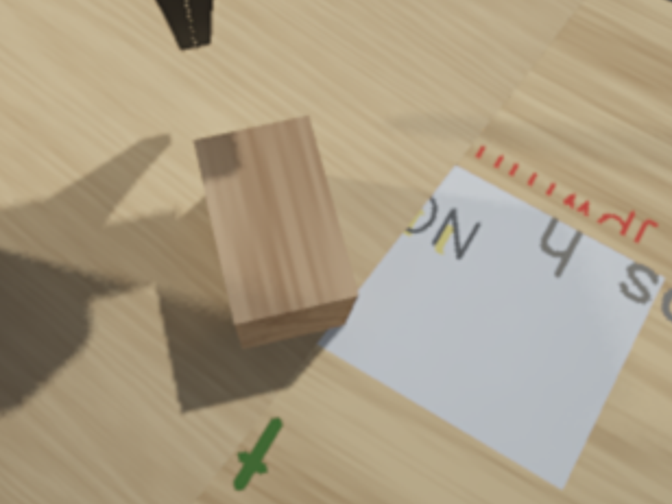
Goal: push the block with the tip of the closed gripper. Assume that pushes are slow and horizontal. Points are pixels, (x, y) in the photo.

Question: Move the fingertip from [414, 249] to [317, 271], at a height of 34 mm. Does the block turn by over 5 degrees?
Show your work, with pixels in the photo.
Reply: In the photo, it goes mostly left.
The center of mass is at [274, 238]. Projected to the push's height, it's at [273, 222].
The push's line passes below the center of mass.
Pushing left, below the center of mass, turns it clockwise.
Answer: Yes
